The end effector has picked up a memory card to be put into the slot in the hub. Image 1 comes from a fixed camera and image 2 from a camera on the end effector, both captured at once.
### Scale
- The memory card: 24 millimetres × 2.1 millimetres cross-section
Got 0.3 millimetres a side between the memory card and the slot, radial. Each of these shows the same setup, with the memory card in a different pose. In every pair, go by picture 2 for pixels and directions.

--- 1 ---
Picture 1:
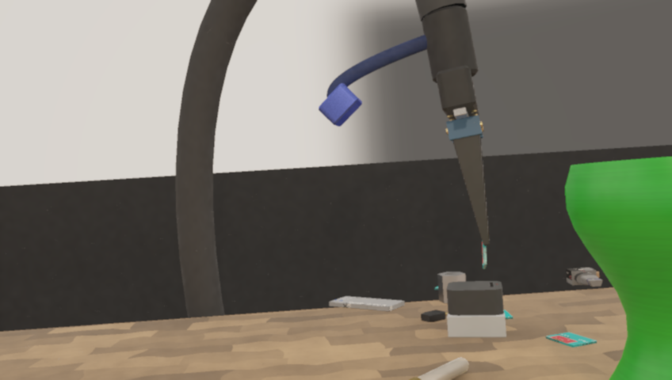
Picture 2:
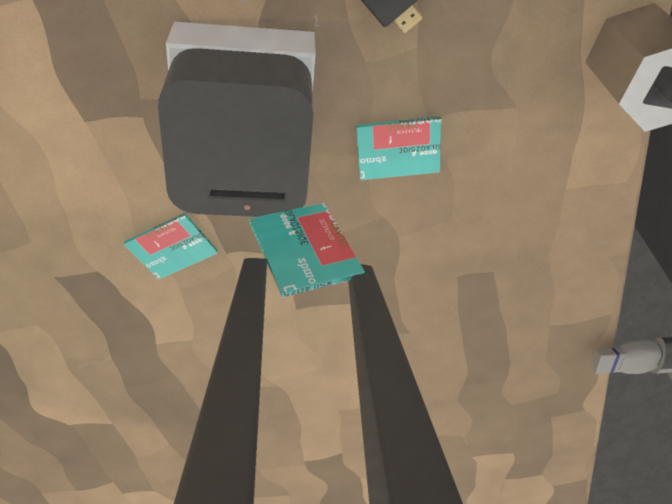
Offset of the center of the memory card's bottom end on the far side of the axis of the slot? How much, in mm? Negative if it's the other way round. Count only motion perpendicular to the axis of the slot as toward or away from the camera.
-5.2
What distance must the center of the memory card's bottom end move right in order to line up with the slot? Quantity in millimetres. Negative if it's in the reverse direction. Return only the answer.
-13.0
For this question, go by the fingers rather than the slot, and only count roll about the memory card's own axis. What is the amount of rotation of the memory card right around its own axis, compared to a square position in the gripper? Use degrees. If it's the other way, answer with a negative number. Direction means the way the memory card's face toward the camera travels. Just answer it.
-4.9

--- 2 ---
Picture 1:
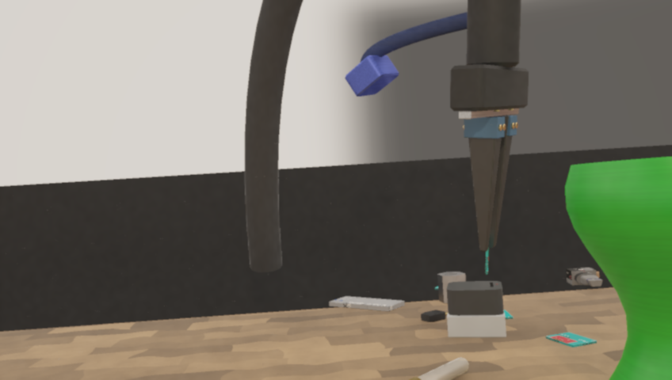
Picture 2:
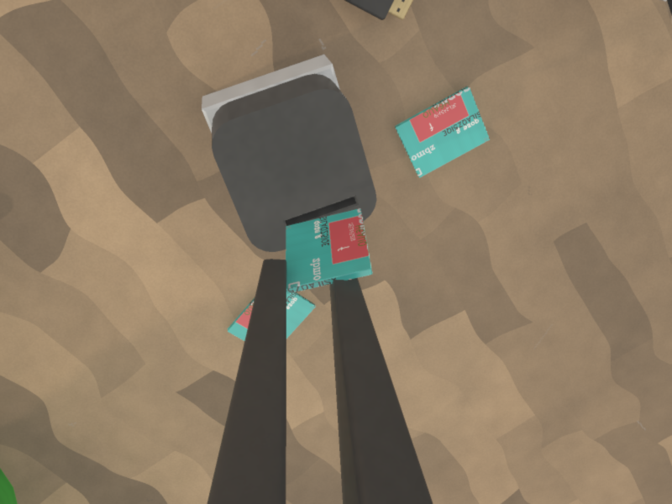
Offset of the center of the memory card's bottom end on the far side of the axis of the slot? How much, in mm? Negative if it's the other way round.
-3.4
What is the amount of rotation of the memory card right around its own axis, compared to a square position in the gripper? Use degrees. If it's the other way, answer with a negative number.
-20.4

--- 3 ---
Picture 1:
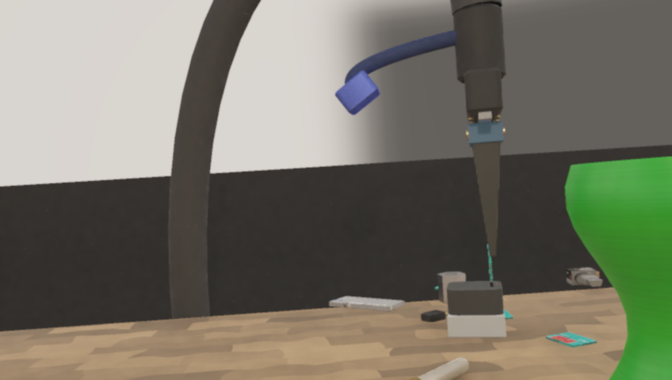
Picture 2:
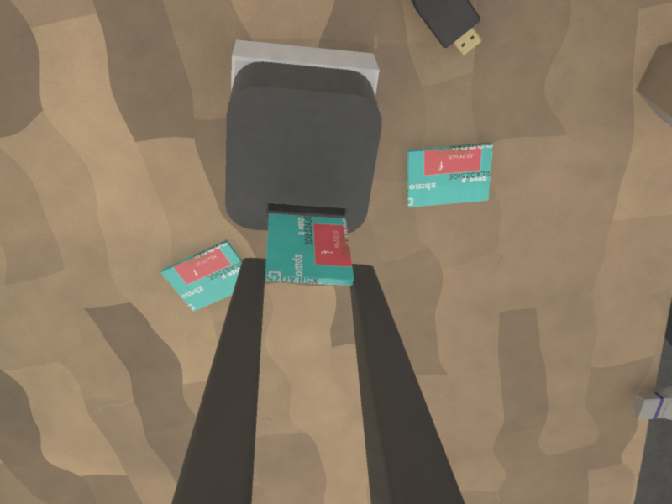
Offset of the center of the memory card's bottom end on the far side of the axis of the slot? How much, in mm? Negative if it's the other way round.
0.0
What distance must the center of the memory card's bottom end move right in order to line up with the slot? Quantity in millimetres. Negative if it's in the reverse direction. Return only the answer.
0.0
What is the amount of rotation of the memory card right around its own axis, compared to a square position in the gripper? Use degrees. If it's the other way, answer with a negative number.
0.0

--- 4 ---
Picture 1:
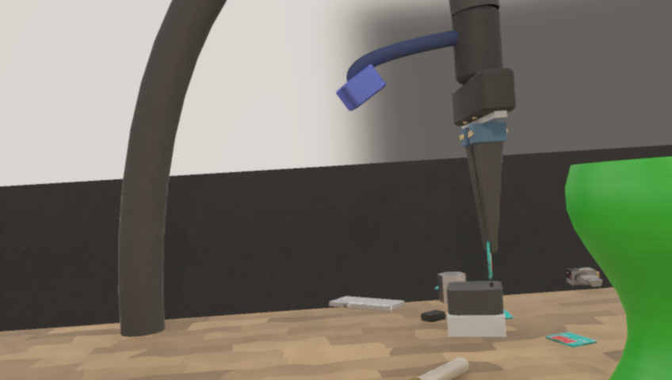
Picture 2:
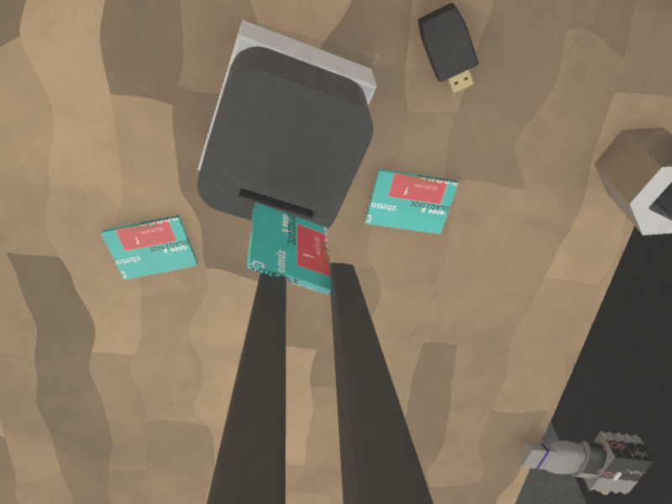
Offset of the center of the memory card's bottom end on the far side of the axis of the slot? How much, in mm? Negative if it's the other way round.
1.1
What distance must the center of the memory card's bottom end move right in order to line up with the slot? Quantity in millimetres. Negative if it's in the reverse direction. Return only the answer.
-4.2
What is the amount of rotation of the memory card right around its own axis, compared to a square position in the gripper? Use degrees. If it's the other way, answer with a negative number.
18.3
